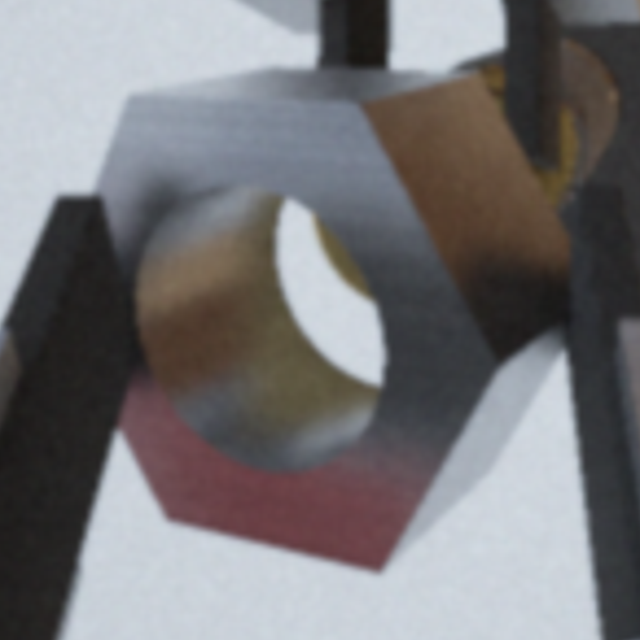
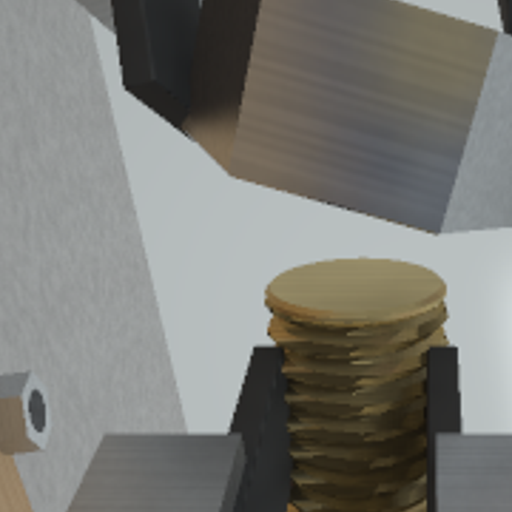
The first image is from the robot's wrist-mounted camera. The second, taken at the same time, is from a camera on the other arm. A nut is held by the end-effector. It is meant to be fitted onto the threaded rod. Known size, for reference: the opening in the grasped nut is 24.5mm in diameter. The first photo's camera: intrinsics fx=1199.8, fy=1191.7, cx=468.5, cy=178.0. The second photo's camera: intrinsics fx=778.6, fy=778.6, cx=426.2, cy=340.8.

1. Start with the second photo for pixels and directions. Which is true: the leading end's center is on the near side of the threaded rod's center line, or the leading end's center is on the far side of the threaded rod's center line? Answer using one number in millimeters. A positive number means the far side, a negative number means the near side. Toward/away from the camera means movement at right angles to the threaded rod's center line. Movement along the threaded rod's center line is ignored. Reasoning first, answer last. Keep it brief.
The second photo: leading end at (355, 179), threaded rod at (356, 281)
The first photo: leading end at (382, 267), threaded rod at (412, 212)
Let g be the gap along the axis, d the offset away from the second photo's camera, and s the offset to the right in the second photo
s ≈ 0.3 mm
In the second photo it looks 12.7 mm out along the axis: 0.95 g + 0.31 d = 12.7
In the first photo it looks 2.4 mm across the axis (down is positive): 0.86 d - 0.52 s = 2.4
Solving: g = 12.4 mm, d = 3.0 mm
Final answer: 3.0
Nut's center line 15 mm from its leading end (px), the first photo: (291, 312)
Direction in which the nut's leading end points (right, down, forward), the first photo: [0.45, -0.19, 0.87]
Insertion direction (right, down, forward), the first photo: [0.20, -0.16, 0.97]
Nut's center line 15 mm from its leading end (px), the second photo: (385, 56)
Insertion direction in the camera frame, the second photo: [0.00, 0.93, 0.38]
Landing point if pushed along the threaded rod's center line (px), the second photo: (358, 274)
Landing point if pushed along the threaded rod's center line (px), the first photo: (413, 239)
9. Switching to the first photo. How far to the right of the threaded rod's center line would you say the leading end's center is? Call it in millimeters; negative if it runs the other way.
0.1
